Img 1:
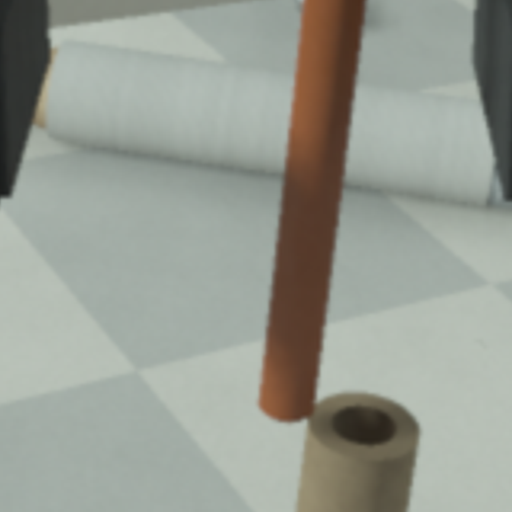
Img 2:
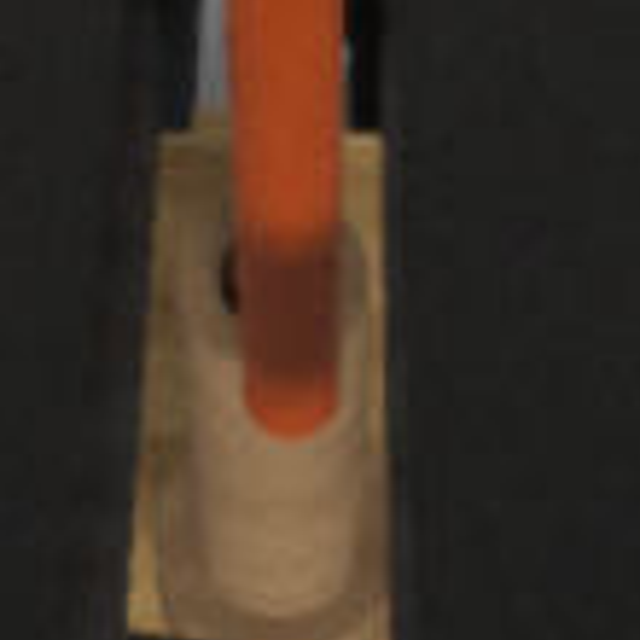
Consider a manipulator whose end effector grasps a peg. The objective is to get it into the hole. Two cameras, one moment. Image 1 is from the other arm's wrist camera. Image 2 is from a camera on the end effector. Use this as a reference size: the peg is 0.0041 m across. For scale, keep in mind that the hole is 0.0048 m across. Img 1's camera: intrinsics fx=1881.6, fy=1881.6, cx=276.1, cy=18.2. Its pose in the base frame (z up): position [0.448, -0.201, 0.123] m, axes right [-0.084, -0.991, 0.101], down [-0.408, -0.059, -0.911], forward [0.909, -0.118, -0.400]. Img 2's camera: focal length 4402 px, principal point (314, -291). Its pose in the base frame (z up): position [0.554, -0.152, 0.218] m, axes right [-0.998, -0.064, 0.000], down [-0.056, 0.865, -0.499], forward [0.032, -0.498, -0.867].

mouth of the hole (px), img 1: (364, 425)
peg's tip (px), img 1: (286, 408)
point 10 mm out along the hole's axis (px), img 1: (381, 308)
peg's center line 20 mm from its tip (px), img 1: (315, 162)
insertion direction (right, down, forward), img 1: [-0.10, 0.91, 0.40]
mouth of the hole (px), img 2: (273, 277)
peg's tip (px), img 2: (291, 395)
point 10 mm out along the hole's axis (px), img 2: (271, 182)
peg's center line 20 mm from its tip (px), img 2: (287, 204)
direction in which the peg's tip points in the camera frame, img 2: [0.00, 0.50, 0.87]
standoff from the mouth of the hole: 2 mm
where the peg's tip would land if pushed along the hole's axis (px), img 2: (291, 412)
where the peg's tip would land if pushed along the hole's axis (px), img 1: (283, 432)

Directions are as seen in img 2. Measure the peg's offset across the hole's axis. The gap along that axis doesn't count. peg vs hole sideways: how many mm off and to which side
1 mm, right

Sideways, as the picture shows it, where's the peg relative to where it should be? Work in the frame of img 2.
Too far right

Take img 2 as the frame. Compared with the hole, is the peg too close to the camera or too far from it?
Too close

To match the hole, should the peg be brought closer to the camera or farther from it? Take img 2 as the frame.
Farther
